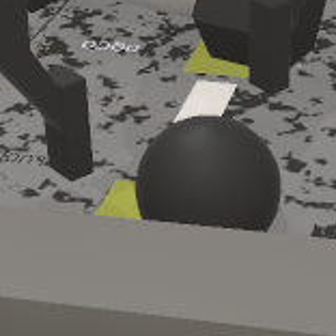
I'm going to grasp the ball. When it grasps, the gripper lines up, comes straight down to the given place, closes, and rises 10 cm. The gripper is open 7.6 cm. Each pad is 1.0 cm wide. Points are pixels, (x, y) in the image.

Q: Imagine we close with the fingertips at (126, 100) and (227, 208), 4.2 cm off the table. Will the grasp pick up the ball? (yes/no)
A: no
